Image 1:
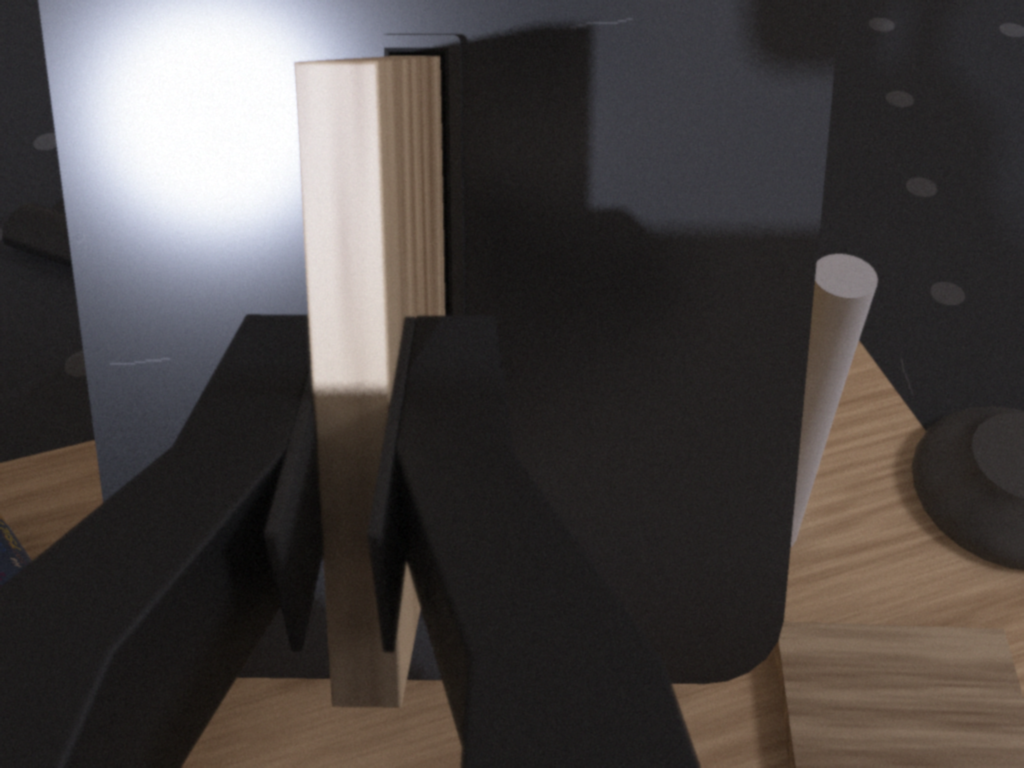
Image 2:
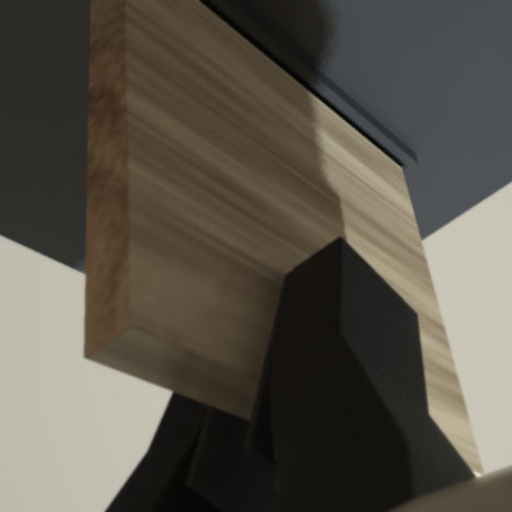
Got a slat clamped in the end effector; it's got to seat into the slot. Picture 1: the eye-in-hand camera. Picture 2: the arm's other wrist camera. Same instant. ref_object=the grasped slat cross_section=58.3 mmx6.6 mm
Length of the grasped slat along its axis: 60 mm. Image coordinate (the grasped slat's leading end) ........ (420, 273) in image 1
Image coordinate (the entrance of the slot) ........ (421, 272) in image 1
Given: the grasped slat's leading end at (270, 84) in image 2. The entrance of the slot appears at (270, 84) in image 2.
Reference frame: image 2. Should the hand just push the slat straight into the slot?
Yes. It's lined up and straight, so slide it straight in.

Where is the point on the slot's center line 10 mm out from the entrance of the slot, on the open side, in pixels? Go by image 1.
(413, 287)

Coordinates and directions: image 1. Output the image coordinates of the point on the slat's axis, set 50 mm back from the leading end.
(369, 381)

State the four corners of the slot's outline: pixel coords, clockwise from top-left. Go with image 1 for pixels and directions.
(387, 51), (444, 51), (451, 467), (401, 467)

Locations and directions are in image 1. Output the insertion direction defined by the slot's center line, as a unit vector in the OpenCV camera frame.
[0.02, -0.30, 0.95]

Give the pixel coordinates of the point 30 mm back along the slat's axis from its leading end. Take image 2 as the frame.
(294, 231)

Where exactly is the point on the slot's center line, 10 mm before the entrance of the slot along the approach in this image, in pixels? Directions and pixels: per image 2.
(277, 128)

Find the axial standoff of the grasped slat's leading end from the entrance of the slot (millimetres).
0.2 mm

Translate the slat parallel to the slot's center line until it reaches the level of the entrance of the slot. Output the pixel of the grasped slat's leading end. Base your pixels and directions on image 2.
(270, 83)

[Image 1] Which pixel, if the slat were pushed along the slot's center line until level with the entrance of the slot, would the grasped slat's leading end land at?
(421, 273)
